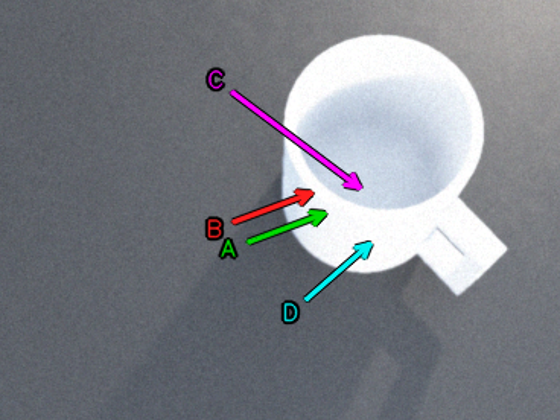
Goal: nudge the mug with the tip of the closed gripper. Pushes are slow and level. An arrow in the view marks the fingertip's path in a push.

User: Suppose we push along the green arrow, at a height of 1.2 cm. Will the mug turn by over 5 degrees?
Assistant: No.

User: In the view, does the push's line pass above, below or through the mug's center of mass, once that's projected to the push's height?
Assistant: Through it

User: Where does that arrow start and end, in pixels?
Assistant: From (249, 241) to (324, 213)
